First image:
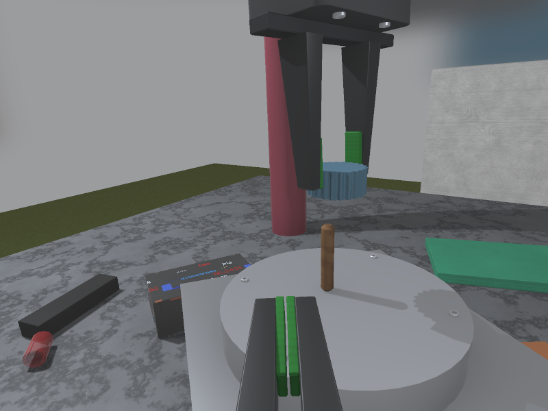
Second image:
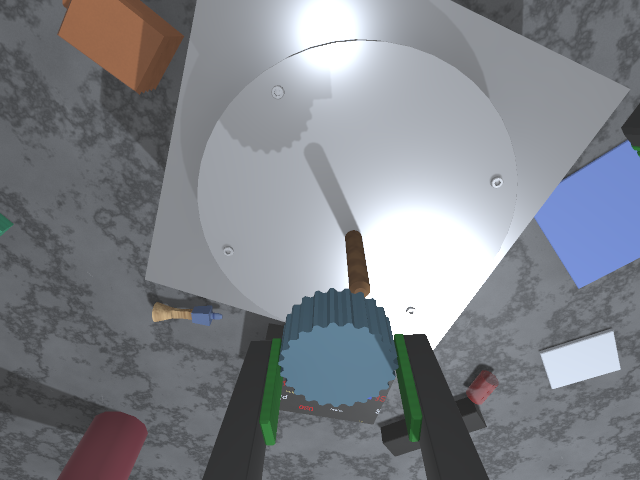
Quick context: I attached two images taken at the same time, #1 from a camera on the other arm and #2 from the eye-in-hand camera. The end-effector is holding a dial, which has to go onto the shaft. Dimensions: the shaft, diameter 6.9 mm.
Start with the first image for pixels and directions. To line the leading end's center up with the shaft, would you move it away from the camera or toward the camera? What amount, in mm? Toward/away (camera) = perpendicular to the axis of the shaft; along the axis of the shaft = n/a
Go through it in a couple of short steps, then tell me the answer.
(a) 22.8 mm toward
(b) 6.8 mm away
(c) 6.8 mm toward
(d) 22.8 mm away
The first image: leading end at (336, 192), shaft at (327, 224)
The second image: leading end at (337, 330), shaft at (360, 292)
Let g be the gap along the axis, d the offset away from the first image's camera, and s the offset to the right in the first image
s ≈ 4.0 mm
In the first image it looks 16.9 mm out along the axis: 0.94 g + 0.34 d = 16.9
In the second image it looks -7.9 mm across the axis (right is positive): -0.84 d - 0.55 s = -7.9
Solving: g = 15.5 mm, d = 6.8 mm
Final answer: c

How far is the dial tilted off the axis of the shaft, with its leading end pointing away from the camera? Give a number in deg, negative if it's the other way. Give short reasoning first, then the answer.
If it were straight, the dial would be seen about 75° from end-on
It's seen about 75° from end-on
Its rear end leans 75 - 75 = 0°
Final answer: 0

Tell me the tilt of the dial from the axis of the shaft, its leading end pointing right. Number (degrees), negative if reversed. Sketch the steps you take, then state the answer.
Leading end at (336, 192)
10 mm back along its center line: (336, 173)
If it were straight, that would be at (336, 173)
The difference has a component of 0.1 px right
At about 1.99 px/mm, that's 0.1 / 1.99 = 0.1 mm
Its rear end leans asin(0.1 / 10) = 1° that way, so its leading end points left
Final answer: -1
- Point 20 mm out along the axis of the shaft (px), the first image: (328, 187)
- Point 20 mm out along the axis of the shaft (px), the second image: (366, 338)
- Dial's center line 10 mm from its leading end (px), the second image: (337, 357)
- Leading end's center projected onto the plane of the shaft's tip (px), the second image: (336, 296)
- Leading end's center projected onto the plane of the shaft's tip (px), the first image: (335, 220)
